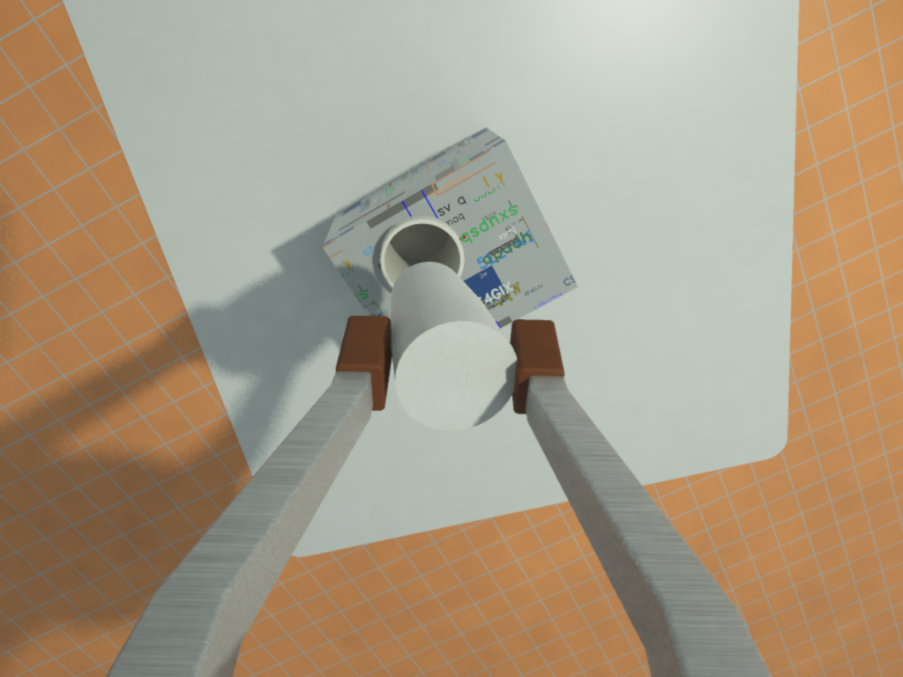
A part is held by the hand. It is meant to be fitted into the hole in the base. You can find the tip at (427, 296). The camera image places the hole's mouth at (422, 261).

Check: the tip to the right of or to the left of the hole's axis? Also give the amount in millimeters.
0.2 mm right
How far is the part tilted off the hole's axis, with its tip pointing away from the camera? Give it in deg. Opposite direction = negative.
-3.1
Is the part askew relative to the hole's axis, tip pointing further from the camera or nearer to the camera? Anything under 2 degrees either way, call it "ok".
Nearer
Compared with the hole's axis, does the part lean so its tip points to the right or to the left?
Left
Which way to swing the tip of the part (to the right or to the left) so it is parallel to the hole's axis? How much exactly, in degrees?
5.1 degrees right
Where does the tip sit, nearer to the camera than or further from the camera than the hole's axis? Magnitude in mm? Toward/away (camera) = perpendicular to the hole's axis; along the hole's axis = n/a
1.4 mm nearer
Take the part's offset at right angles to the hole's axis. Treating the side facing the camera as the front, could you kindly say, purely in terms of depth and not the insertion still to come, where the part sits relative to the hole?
In front of it
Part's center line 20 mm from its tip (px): (439, 328)
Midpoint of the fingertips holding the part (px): (450, 339)
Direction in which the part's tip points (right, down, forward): [-0.17, -0.43, 0.89]
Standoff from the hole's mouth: 38.5 mm
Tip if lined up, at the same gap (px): (427, 301)
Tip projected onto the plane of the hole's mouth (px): (422, 256)
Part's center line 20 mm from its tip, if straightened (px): (431, 324)
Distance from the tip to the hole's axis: 1.4 mm
